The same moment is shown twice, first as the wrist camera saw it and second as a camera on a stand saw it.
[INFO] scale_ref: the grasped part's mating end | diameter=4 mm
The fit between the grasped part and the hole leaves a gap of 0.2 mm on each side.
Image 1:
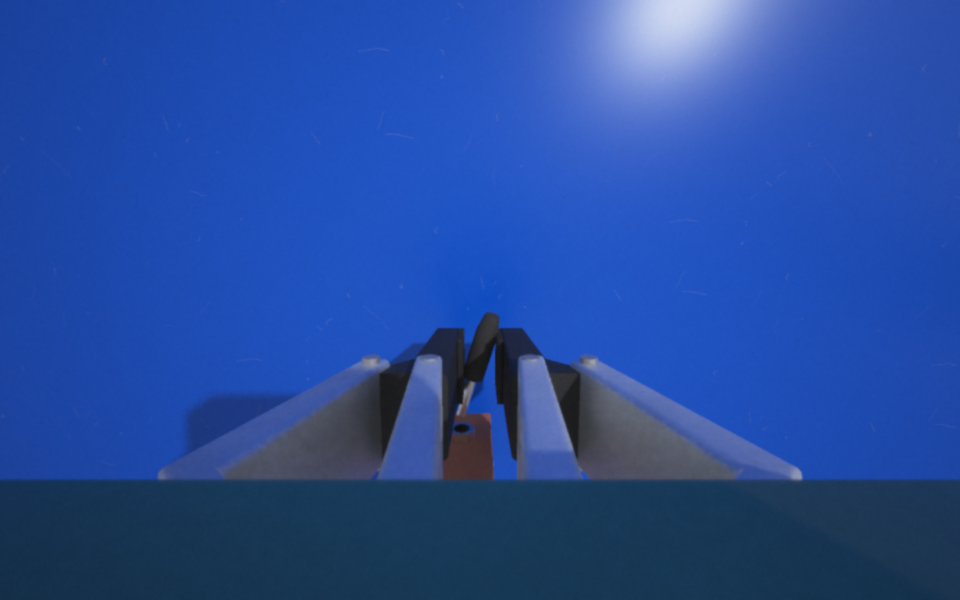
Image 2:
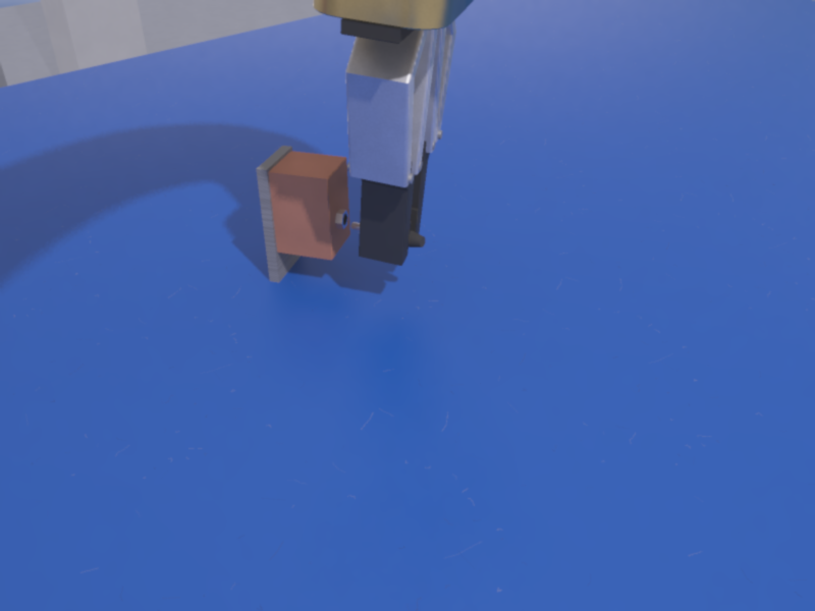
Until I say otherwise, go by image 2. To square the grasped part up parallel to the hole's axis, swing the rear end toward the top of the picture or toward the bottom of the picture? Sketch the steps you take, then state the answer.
Tip at [352, 225]
30 mm back along its center line: [398, 236]
If it were straight, that would be at [405, 232]
The difference has a component of 4.6 px toward the bottom of the picture
At about 1.9 px/mm, that's 4.6 / 1.9 = 2.4 mm
Its rear end leans asin(2.4 / 30) = 5° that way, so its tip points toward the top of the picture
So: up
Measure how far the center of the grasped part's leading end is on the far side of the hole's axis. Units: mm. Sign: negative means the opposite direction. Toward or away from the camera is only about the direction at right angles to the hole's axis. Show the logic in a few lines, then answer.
Image 2: tip at [352, 225], hole at [345, 219]
Image 1: tip at [460, 415], hole at [461, 428]
Let g be the gap along the axis, d the offset away from image 2's camera, and s the offset downward in image 2
s ≈ 2.6 mm
In image 2 it looks 4.4 mm out along the axis: 0.95 g + 0.32 d = 4.4
In image 1 it looks -0.4 mm across the axis (right is positive): -0.85 d + 0.53 s = -0.4
Solving: g = 3.9 mm, d = 2.1 mm
So: 2.1
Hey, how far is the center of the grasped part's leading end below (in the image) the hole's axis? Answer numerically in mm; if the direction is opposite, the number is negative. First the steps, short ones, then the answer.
Tip at [352, 225], hole at [345, 219]
Gap along the axis ≈ 3.9 mm
Pushed straight in, it lands at [345, 224]
Its miss has a component of 4.9 px toward the bottom of the picture
Scale that way ≈ 1.85 px/mm
Offset = 4.9 / 1.85 = 2.6 mm
So: 2.6
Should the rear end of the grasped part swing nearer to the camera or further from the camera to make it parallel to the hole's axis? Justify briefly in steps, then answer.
If it were straight, the grasped part would be seen about 72° from end-on
It's seen about 56° from end-on
Its rear end leans 72 - 56 = 16° nearer to the camera, so its tip points further from the camera
So: further
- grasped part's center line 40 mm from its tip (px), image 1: [489, 326]
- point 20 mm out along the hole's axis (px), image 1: [461, 381]
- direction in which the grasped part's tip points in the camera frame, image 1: [-0.28, 0.92, 0.27]
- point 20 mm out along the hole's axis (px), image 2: [380, 224]
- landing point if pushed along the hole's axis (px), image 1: [460, 423]
